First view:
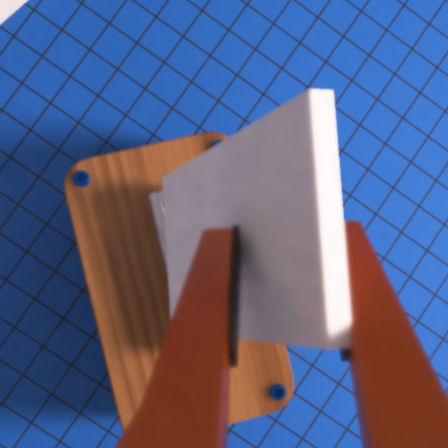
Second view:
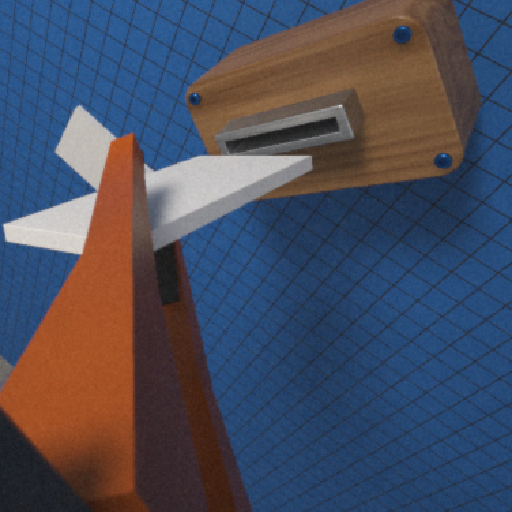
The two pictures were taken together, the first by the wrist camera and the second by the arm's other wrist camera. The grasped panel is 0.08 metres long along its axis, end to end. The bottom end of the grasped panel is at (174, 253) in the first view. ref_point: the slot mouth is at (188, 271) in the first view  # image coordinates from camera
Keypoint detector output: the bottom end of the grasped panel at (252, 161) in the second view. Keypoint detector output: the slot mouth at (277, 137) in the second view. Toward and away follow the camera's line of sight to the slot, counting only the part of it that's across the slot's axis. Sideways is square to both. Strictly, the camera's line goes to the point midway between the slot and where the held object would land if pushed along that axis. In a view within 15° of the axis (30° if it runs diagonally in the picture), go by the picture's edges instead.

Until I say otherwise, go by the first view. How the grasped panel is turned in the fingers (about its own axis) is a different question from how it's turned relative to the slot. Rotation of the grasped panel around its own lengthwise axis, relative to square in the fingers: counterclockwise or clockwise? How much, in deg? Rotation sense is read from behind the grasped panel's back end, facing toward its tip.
1 degree counterclockwise
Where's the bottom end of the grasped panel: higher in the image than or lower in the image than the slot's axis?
higher
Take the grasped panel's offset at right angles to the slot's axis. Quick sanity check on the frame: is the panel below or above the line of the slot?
Above
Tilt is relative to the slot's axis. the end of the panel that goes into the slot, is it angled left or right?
left
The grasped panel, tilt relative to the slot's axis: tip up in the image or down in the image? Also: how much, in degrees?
3 degrees down
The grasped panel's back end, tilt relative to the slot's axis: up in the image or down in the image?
up
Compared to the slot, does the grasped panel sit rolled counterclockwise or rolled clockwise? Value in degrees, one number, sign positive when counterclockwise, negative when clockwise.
-10
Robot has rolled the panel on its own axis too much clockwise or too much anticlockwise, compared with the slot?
clockwise
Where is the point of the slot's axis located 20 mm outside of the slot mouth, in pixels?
(189, 273)
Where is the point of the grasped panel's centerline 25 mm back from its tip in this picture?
(207, 245)
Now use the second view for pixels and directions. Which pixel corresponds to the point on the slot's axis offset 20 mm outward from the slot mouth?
(251, 168)
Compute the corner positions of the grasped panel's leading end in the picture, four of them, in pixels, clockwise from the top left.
(201, 155), (311, 155), (312, 169), (202, 167)
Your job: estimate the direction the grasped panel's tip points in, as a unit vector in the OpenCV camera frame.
[0.66, -0.23, 0.72]
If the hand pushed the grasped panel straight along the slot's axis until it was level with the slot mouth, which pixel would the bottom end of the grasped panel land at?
(265, 147)
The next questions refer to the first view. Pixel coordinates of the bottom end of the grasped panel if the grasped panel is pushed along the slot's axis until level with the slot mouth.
(174, 253)
